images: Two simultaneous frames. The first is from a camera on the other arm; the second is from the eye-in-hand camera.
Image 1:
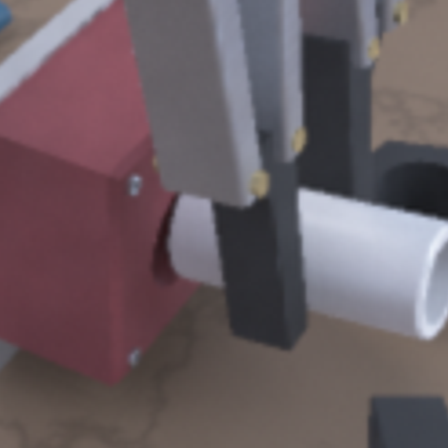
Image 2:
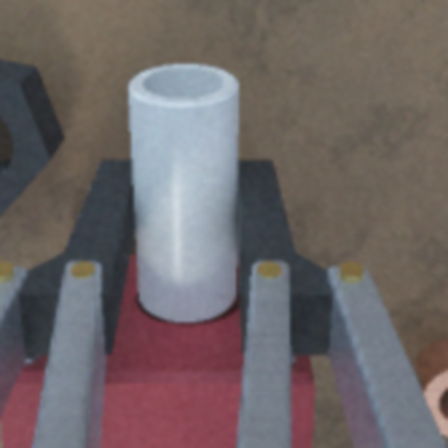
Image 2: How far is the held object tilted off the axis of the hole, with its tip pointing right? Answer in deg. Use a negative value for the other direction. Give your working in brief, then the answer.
Tip at x=187, y=290
50 mm back along its center line: x=184, y=106
If it were straight, that would be at x=186, y=95
The difference has a component of 2.4 px left
At about 4.39 px/mm, that's 2.4 / 4.39 = 0.5 mm
Its tail end leans asin(0.5 / 50) = 1° that way, so its tip points right
Final answer: 1

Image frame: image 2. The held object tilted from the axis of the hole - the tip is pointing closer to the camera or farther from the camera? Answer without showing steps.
Farther

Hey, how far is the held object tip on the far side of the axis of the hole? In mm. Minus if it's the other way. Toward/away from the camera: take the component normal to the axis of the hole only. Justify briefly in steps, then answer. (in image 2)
Image 2: tip at x=187, y=290, hole at x=189, y=296
Image 1: tip at x=198, y=223, hole at x=183, y=229
Let g be the gap along the axis, d the offset away from image 2's camera, and s the offset to the right in image 2
s ≈ -0.5 mm
In image 2 it looks 1.6 mm out along the axis: 0.87 g + 0.49 d = 1.6
In image 1 it looks -2.3 mm across the axis (down is positive): 0.69 d + 0.73 s = -2.3
Solving: g = 3.4 mm, d = -2.8 mm
Final answer: -2.8
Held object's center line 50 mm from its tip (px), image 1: x=415, y=276
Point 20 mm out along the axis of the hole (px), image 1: x=265, y=260
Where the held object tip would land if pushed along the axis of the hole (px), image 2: x=187, y=302
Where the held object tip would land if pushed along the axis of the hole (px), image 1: x=184, y=218
